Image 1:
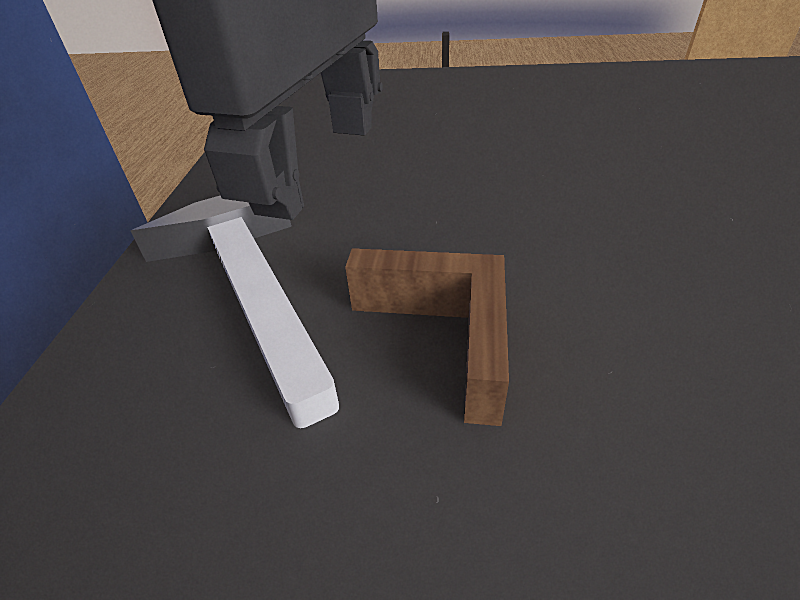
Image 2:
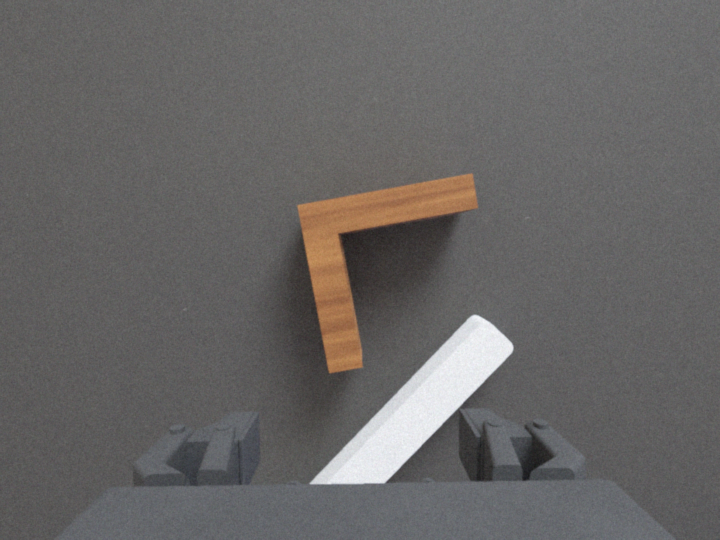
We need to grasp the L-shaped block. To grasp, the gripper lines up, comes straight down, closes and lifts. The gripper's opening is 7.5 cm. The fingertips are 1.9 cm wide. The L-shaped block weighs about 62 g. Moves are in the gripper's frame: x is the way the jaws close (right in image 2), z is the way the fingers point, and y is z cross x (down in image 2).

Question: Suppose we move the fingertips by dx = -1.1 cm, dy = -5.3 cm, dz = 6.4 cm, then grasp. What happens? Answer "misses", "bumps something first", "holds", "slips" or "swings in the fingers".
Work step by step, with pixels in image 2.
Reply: Open fingertips: (267, 280) and (407, 278)
Their height above the table: 3.2 cm
Way in: clear.
The fingers overlap it by 0.3 cm from their tips.
Width at the pads: 2.1 cm
Once gripped, the pads press on it head-on.
Weight: about 62 g
Center of mass: (363, 249), 2.5 cm horizontally from the middle of where it's gripped
The pads can hold that.
Answer: holds

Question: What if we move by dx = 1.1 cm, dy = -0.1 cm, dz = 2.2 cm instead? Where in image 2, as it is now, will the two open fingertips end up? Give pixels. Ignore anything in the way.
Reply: (297, 406) and (469, 404)

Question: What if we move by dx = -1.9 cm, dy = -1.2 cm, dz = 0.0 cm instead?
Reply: (209, 405) and (409, 402)

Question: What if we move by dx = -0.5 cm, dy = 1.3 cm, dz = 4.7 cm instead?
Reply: (274, 415) and (424, 413)

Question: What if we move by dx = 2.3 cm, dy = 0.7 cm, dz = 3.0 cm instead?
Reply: (328, 417) and (492, 414)

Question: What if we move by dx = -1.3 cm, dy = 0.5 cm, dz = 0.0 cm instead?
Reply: (225, 450) and (424, 447)

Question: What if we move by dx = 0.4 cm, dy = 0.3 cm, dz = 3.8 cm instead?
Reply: (289, 402) and (446, 400)

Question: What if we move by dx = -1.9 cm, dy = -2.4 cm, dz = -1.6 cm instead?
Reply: (187, 389) and (414, 386)

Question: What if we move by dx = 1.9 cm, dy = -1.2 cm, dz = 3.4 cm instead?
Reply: (318, 373) and (480, 371)
